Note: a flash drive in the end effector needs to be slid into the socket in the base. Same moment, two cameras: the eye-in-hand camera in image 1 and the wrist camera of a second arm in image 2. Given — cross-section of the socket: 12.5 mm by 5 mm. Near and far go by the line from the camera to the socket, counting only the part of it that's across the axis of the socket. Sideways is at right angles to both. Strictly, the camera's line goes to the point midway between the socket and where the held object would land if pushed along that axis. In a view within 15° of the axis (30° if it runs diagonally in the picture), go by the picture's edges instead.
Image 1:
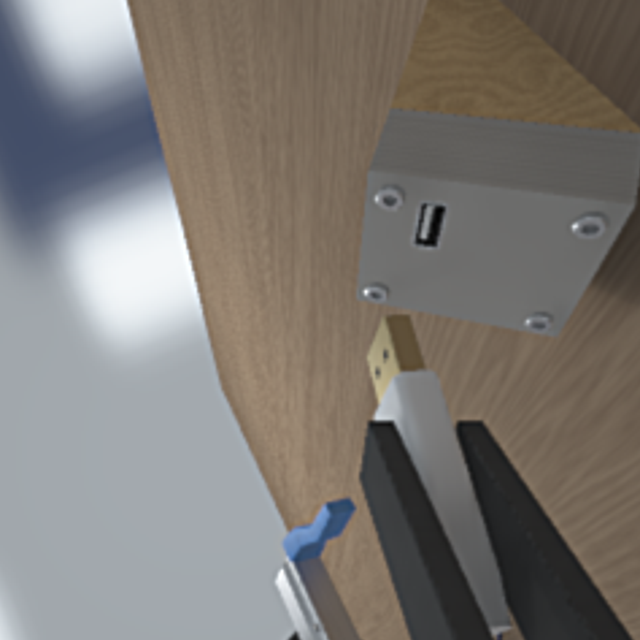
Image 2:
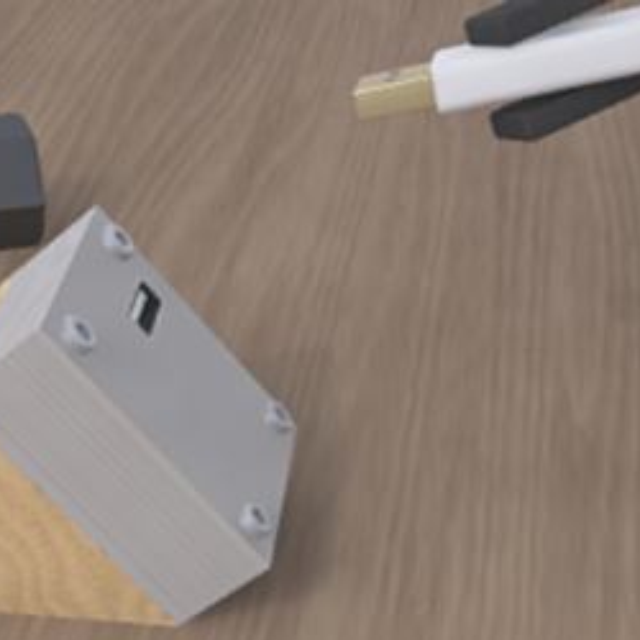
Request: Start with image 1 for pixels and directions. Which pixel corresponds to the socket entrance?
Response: [429, 225]
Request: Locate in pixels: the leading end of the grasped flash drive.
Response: [387, 335]
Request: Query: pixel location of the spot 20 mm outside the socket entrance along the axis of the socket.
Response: [408, 297]
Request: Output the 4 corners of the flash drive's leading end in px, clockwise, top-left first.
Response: [383, 314], [409, 312], [390, 354], [366, 356]
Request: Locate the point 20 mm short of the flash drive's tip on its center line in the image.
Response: [415, 437]
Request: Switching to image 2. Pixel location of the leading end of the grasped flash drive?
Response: [359, 99]
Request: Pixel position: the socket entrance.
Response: [145, 307]
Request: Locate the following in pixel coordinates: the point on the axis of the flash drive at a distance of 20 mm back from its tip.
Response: [490, 71]
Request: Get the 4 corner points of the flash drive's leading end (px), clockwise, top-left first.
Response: [359, 77], [365, 107], [358, 122], [352, 91]
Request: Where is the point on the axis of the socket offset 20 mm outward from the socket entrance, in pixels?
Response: [241, 233]
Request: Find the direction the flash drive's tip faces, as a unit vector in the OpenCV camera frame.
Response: [-0.96, 0.13, 0.24]
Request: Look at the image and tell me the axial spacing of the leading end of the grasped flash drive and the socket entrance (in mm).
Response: 42
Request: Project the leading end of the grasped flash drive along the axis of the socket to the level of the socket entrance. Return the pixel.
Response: [158, 258]
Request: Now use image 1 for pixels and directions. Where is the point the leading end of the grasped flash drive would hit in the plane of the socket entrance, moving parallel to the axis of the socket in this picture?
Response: [438, 162]
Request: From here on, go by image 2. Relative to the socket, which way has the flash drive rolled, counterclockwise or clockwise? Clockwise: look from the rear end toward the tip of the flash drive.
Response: Clockwise
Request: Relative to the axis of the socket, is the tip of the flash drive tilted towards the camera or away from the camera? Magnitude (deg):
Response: 7° towards
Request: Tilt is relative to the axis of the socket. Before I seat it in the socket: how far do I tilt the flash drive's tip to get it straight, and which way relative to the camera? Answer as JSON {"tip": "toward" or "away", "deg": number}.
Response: {"tip": "away", "deg": 7}
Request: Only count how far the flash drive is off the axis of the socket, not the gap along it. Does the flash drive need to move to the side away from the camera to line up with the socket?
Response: No
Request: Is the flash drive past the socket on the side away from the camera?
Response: Yes
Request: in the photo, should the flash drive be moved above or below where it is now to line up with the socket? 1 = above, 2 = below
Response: 2
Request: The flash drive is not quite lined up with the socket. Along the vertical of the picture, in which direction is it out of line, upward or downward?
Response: Upward
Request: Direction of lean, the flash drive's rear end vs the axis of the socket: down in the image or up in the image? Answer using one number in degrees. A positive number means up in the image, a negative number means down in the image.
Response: -25
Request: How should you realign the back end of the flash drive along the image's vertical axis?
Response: Tilt it up
